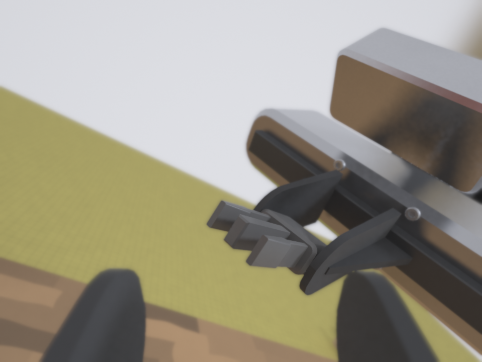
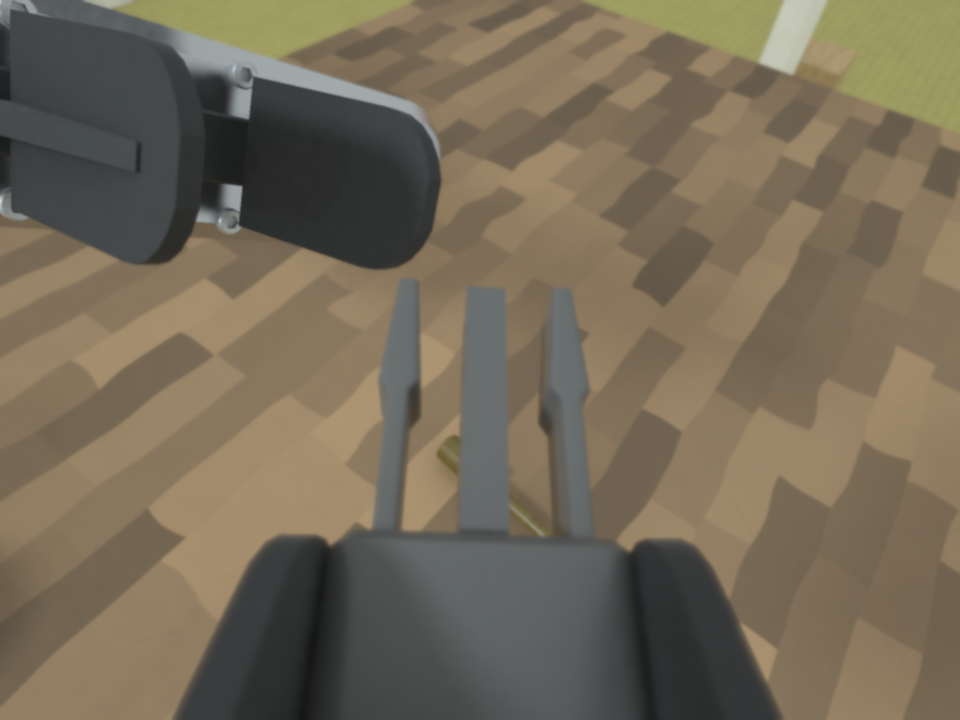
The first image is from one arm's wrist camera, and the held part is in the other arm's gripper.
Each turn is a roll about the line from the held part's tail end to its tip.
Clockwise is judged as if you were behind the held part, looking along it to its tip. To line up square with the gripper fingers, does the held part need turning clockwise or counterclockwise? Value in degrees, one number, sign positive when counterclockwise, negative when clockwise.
4

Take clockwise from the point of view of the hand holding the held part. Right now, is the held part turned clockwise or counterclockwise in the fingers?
clockwise

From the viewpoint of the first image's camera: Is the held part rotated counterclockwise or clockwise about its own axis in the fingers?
counterclockwise
